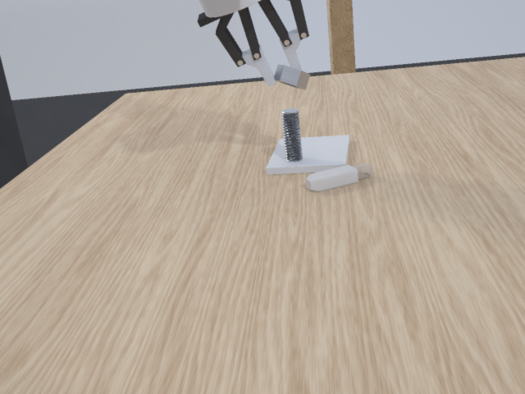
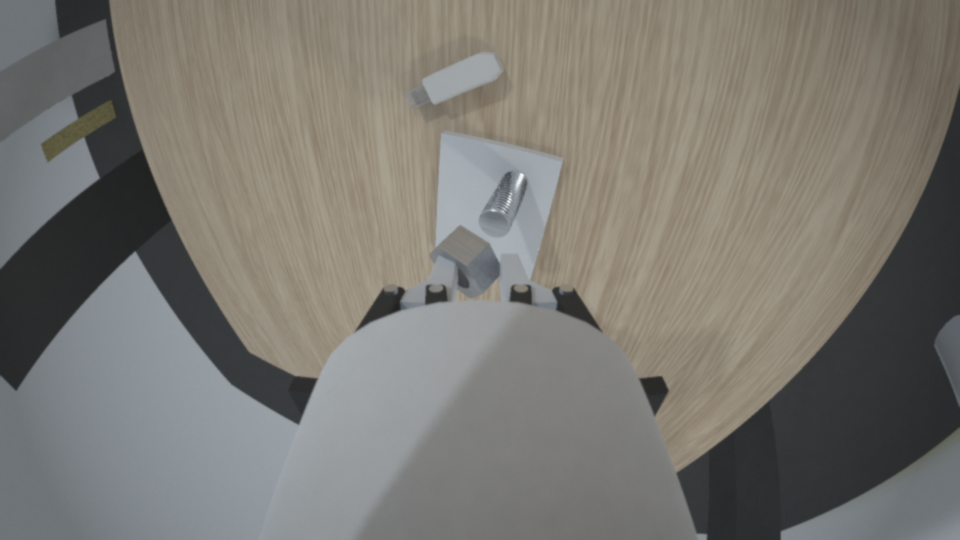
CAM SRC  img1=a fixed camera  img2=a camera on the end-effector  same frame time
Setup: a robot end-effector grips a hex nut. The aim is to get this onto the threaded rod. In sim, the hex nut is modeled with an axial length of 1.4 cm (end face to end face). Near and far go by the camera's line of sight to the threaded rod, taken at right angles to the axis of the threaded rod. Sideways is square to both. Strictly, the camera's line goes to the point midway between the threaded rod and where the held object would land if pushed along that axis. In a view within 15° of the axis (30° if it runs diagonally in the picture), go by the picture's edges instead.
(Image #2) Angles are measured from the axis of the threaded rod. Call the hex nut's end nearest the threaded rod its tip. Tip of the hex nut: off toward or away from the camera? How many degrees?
Toward, 22°
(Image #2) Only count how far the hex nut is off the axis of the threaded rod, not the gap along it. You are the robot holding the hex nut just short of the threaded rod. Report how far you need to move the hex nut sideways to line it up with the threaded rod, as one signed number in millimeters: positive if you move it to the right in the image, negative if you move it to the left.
+1.5 mm
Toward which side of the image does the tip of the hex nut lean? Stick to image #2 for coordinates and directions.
Right
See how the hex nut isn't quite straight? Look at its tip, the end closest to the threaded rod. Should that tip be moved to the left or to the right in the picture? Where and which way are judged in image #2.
Left
